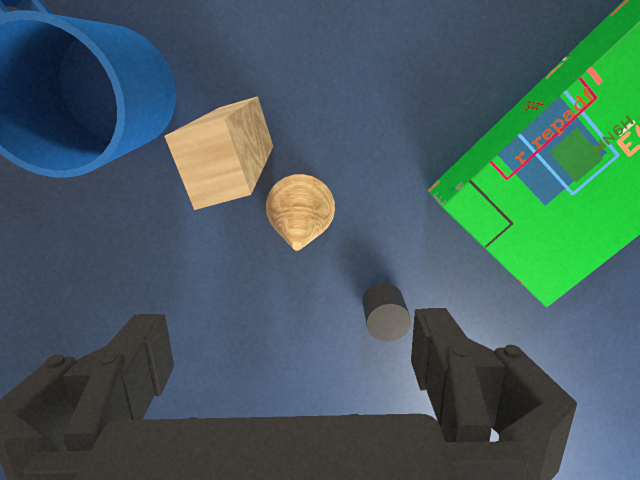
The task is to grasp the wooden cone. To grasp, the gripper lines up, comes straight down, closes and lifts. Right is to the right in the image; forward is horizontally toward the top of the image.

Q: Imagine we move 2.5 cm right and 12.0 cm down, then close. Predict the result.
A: It's held firmly, and lifts cleanly.

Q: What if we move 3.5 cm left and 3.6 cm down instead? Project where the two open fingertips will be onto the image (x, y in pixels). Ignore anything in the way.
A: [113, 291] and [314, 287]

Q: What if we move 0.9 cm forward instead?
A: [166, 319] and [414, 313]

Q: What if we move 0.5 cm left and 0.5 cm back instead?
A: [157, 351] and [397, 346]

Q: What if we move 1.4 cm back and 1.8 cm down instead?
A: [188, 342] and [400, 338]

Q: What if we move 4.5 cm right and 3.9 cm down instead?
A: [298, 286] and [494, 282]

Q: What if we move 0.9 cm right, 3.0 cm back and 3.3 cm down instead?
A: [221, 352] and [411, 348]
